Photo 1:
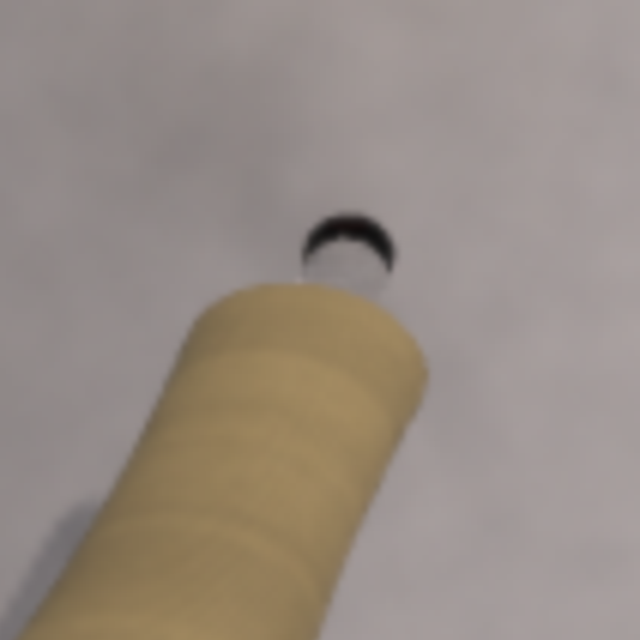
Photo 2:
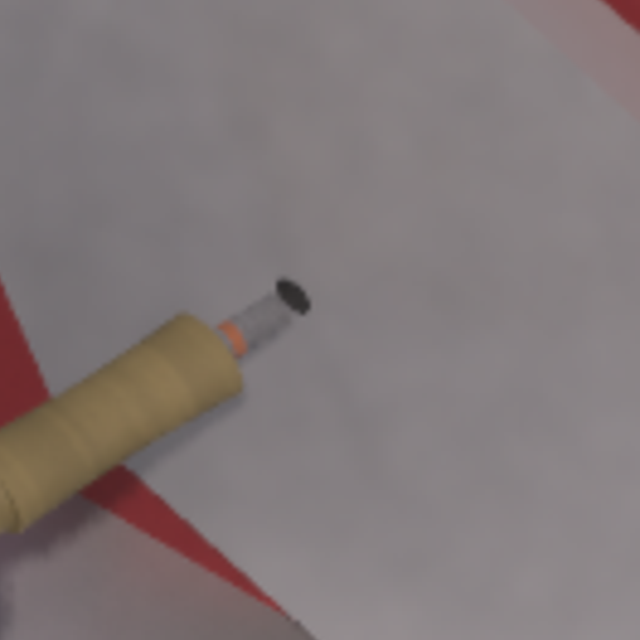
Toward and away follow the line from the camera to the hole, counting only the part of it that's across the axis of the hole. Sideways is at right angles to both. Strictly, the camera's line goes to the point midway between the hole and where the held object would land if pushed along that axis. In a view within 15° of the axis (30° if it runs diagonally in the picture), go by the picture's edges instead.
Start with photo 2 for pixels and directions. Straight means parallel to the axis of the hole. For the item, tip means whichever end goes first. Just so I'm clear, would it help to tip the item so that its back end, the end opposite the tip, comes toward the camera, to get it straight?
Yes
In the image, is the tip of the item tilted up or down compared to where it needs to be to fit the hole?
down
